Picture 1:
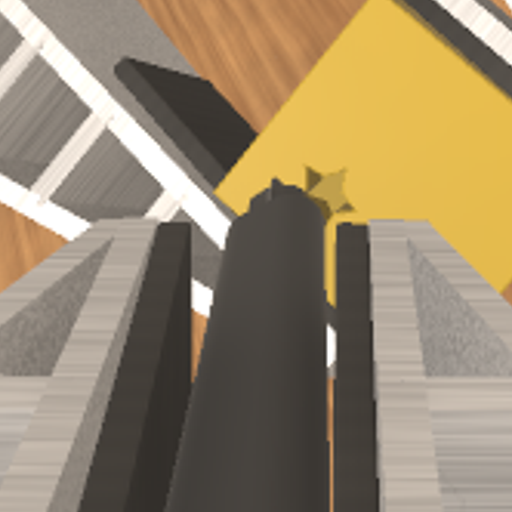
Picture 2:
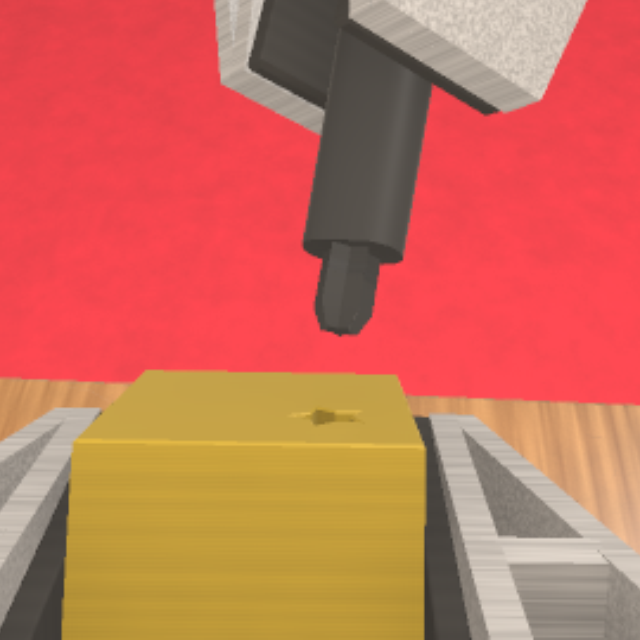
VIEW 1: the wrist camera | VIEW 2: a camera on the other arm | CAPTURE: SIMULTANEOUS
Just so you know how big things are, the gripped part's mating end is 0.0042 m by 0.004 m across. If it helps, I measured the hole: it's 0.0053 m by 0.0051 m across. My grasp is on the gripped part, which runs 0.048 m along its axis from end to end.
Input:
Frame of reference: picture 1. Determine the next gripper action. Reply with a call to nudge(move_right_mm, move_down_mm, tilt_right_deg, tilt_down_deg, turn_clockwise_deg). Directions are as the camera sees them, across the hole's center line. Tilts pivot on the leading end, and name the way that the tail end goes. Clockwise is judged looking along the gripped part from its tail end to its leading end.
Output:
nudge(2.2, 1.1, -11, -21, -24)
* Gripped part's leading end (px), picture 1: (279, 192)
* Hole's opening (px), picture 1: (323, 196)
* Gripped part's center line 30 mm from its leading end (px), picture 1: (251, 472)
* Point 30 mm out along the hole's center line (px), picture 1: (215, 271)
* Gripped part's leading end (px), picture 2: (338, 331)
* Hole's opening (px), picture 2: (328, 415)
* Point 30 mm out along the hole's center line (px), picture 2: (337, 3)
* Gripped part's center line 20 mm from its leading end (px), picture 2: (380, 84)
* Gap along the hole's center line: 6.2 mm
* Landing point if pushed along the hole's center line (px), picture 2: (336, 424)
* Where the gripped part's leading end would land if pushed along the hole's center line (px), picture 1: (298, 181)
